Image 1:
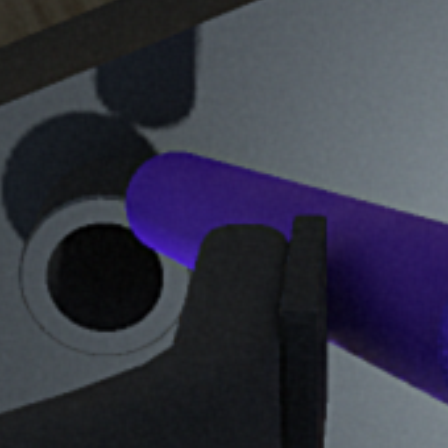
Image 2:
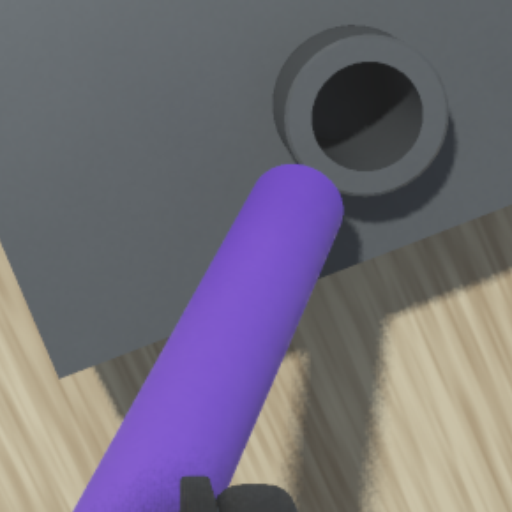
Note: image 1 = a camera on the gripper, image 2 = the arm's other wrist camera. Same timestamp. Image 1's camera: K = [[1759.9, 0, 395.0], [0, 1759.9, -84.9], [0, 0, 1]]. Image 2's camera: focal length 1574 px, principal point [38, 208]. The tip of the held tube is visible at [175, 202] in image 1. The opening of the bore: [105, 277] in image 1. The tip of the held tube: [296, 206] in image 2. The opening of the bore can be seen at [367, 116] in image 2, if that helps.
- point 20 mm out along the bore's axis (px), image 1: [76, 366]
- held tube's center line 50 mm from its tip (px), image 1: [332, 264]
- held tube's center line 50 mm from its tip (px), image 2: [167, 469]
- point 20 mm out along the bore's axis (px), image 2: [403, 147]
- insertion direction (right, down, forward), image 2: [0.03, -0.20, 0.98]
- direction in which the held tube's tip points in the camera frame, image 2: [0.35, -0.43, 0.83]
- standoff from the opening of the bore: 3.2 mm
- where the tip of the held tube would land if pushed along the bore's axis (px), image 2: [292, 200]
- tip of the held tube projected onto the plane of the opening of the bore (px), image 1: [178, 190]

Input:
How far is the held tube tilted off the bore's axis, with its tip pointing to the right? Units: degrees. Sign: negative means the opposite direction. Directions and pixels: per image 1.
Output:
-13.5

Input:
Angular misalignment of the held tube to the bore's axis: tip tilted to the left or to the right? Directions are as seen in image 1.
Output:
left

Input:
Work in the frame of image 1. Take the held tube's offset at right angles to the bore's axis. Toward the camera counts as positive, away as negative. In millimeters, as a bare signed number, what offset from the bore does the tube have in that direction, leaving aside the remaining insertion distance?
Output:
11.2

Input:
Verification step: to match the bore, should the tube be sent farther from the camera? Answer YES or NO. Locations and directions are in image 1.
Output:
YES

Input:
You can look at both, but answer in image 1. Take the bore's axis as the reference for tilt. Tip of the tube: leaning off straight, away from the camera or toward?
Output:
Away

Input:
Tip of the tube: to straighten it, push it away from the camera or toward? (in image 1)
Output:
Toward

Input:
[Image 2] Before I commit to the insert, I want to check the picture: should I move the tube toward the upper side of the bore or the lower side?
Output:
Move it toward the upper side in the picture.

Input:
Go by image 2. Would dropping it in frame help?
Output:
No
